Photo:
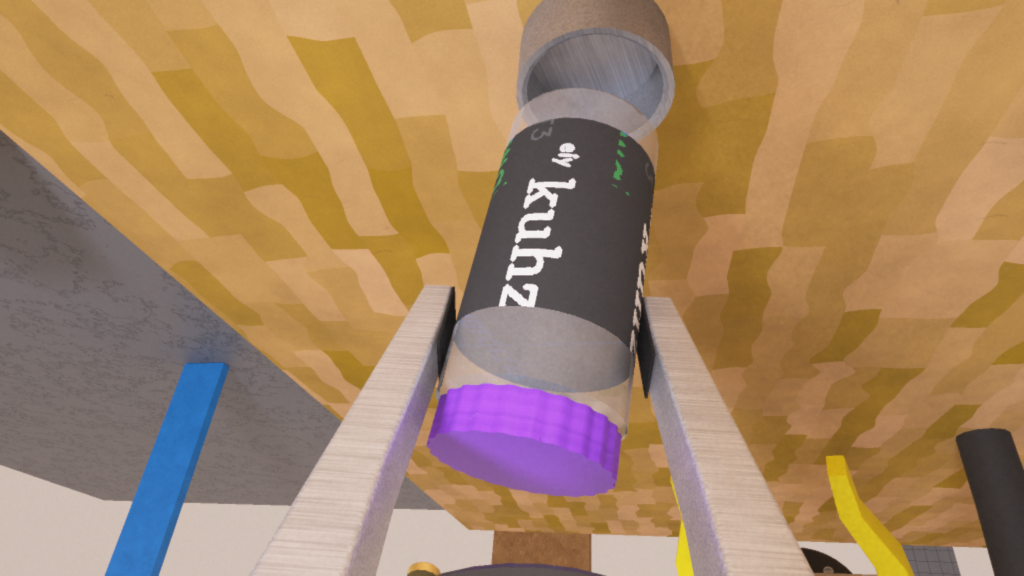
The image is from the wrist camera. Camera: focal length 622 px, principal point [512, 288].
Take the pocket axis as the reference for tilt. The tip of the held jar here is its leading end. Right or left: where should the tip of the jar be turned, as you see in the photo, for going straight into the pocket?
left
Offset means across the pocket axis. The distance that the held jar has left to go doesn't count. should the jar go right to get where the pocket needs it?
yes
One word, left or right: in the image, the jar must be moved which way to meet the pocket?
right
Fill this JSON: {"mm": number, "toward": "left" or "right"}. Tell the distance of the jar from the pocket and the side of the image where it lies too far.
{"mm": 4.0, "toward": "left"}
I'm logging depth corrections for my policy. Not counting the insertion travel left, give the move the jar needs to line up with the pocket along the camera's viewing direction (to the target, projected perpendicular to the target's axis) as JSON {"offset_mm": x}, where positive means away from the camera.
{"offset_mm": 8.7}
